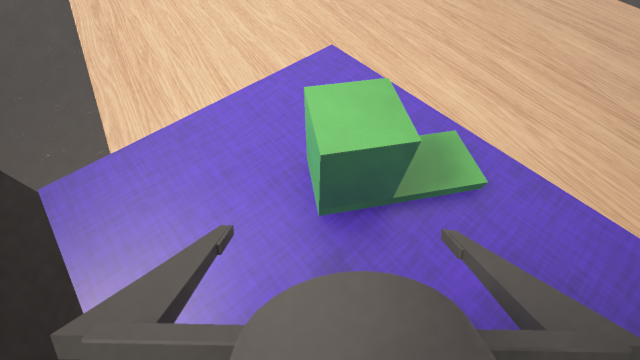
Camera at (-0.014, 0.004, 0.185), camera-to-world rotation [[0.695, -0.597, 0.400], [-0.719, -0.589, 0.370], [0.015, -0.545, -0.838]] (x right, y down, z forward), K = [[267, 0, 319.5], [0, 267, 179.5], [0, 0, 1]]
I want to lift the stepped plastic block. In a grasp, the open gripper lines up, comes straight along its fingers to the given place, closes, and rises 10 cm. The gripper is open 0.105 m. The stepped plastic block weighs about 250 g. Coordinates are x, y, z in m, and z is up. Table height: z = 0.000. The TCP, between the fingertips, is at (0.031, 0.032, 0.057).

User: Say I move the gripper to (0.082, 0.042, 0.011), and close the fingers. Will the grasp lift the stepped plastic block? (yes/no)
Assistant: no

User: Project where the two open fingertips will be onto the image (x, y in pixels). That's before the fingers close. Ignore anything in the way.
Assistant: (298, 197) and (439, 200)

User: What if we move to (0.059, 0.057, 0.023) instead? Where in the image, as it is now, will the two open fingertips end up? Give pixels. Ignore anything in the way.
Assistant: (259, 197) and (410, 200)

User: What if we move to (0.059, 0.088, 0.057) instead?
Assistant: (217, 140) and (384, 144)
